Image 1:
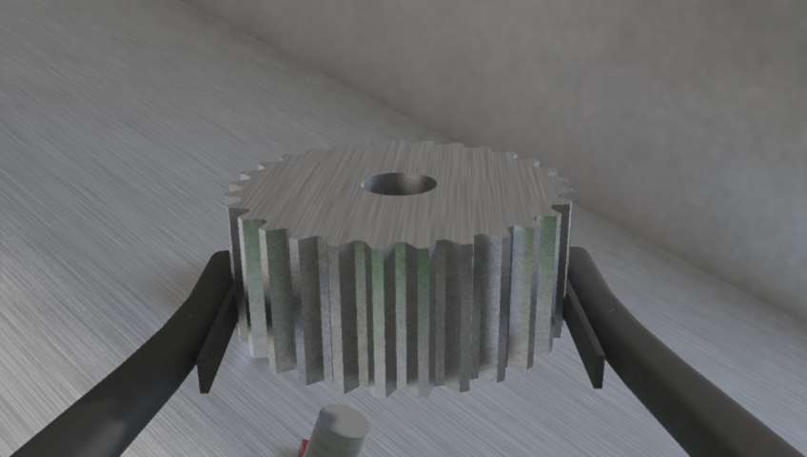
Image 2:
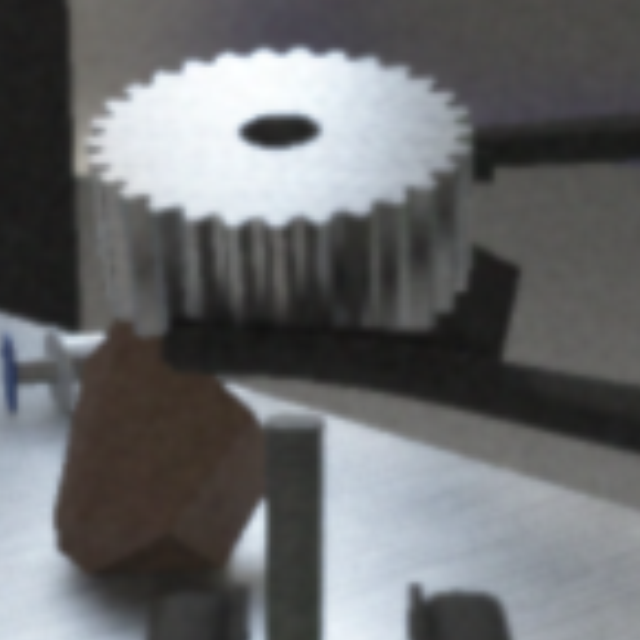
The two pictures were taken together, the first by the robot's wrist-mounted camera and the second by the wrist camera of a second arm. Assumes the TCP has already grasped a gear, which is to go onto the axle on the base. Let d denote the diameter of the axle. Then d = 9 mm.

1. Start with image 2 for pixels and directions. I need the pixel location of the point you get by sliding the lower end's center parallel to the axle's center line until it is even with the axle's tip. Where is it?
(286, 415)

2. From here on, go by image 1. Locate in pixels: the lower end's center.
(400, 308)

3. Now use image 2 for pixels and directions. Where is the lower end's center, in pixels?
(286, 267)

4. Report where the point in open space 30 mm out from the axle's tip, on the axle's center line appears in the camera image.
(295, 213)

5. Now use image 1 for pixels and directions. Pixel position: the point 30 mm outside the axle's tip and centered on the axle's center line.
(403, 264)

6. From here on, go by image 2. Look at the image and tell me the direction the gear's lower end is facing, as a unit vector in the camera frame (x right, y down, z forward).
[0.02, 0.77, 0.63]

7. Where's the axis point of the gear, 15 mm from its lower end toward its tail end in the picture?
(281, 172)

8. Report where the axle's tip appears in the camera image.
(294, 420)

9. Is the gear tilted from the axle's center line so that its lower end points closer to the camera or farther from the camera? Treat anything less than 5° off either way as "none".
farther

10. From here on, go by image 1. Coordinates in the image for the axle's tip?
(344, 420)

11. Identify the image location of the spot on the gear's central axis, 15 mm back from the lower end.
(399, 221)

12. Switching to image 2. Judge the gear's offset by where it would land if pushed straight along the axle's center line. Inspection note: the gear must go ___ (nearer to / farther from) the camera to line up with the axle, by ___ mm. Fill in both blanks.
Nearer to, 2.6 mm

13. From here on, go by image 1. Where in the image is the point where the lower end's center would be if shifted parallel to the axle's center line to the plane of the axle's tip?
(358, 418)
